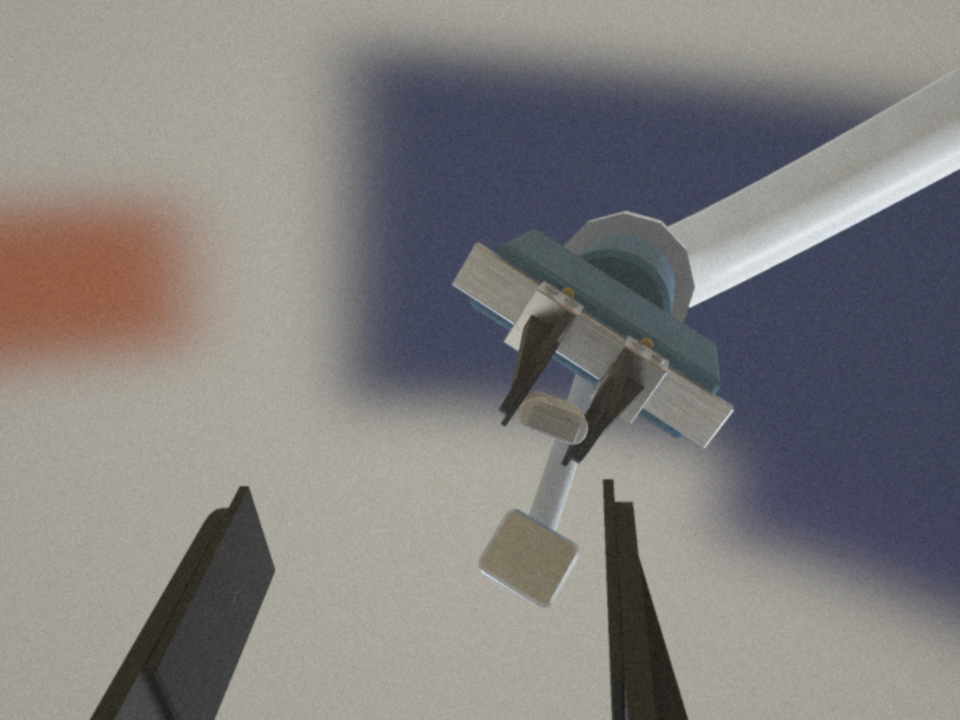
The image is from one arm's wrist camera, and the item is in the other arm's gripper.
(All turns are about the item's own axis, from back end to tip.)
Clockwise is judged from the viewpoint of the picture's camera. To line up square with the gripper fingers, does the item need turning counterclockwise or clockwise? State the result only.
Clockwise
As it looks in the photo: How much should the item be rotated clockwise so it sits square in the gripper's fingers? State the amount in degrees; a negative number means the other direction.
13
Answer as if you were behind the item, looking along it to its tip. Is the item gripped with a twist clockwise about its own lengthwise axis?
Yes
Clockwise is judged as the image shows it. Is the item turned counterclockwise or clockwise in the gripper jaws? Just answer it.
Counterclockwise
